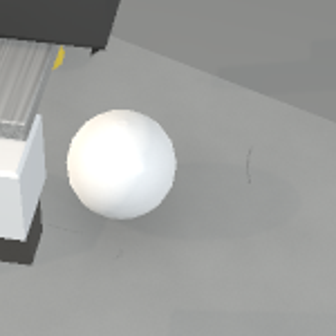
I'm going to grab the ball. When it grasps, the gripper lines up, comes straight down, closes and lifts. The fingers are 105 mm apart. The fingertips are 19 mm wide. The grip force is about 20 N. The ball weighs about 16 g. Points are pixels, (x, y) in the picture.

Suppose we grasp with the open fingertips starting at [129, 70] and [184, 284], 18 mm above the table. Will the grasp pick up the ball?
Yes
